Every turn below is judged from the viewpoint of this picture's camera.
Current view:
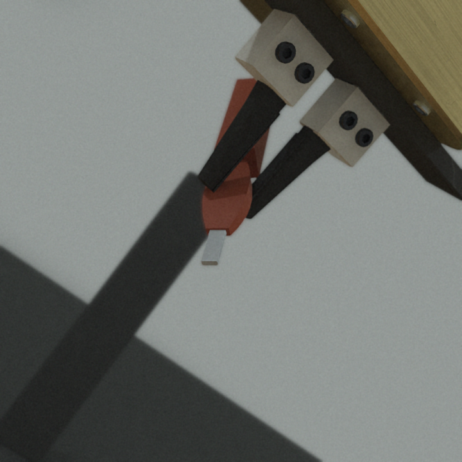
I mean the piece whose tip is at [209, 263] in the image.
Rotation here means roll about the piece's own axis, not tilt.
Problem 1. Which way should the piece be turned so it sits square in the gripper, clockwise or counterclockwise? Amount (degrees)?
Counterclockwise, 31.5 degrees
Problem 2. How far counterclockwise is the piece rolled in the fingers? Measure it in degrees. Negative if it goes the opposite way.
-31.5
